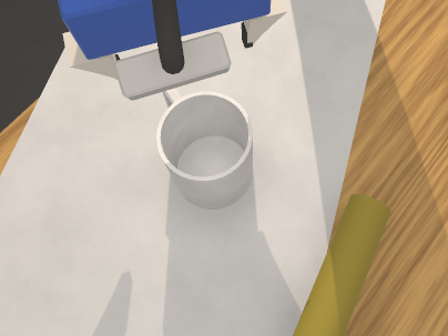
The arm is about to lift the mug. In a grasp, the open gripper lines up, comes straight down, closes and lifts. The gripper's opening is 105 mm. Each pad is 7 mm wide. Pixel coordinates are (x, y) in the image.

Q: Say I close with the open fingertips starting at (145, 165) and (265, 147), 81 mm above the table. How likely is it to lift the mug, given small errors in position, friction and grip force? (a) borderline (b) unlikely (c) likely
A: c
